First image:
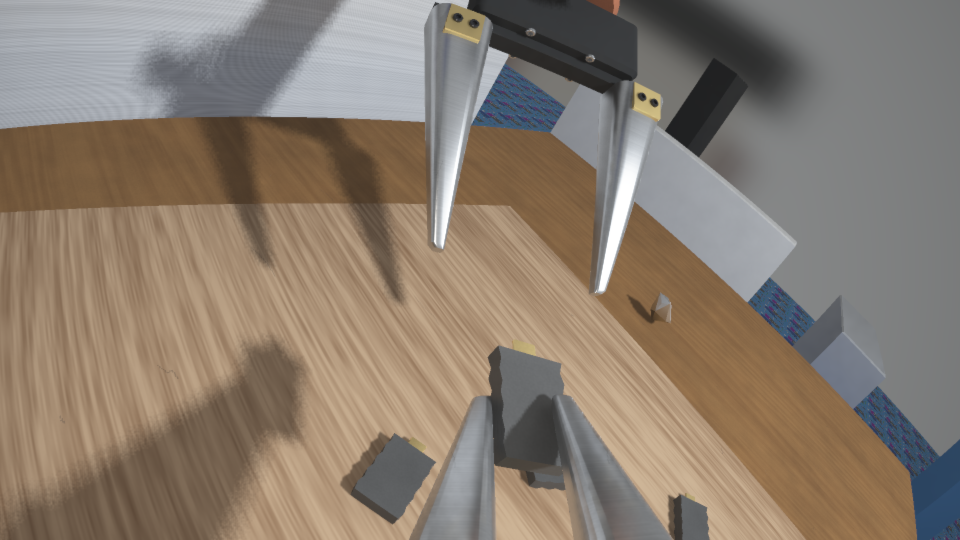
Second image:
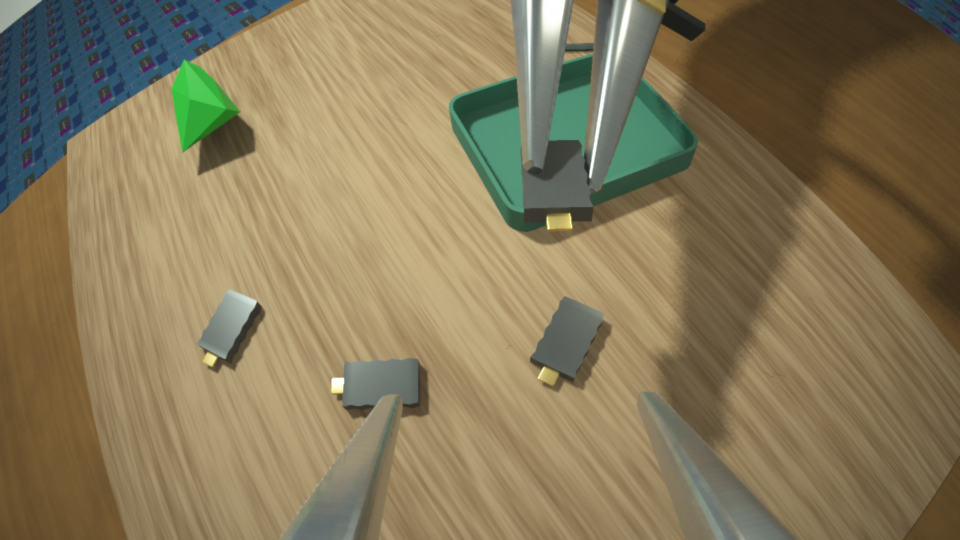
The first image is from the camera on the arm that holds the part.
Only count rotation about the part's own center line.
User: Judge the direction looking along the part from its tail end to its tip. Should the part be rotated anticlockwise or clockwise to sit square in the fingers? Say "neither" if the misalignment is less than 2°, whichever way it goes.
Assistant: Anticlockwise
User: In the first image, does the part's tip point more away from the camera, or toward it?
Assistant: Away
